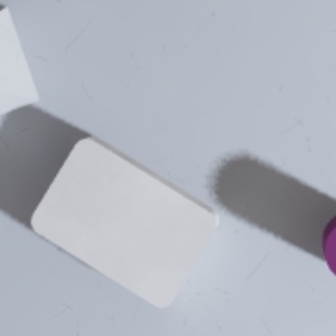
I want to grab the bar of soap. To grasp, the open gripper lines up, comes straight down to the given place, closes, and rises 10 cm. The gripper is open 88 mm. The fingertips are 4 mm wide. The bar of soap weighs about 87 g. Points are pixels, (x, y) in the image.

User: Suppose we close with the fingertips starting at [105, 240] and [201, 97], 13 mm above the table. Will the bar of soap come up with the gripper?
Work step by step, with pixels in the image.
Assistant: Way in: a finger hits the bar of soap at [98, 241].
Answer: No.
